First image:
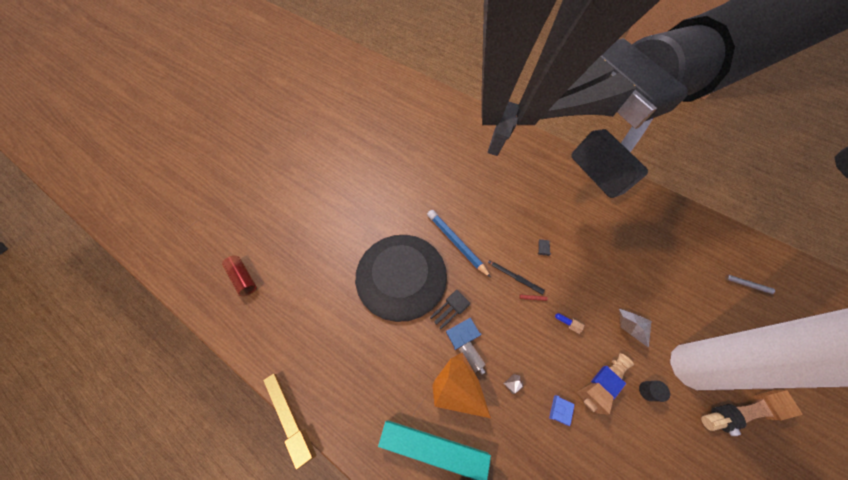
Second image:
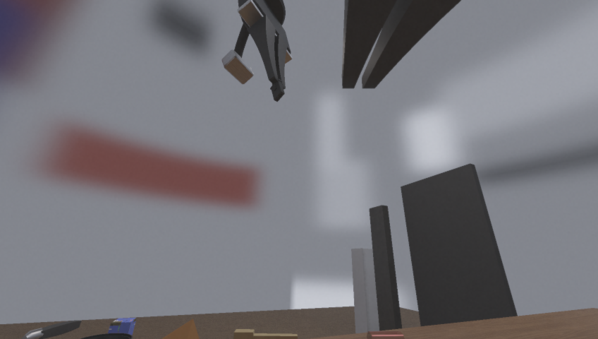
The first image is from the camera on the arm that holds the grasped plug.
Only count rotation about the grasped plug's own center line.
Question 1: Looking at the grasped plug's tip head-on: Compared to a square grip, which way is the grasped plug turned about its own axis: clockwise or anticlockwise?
anticlockwise
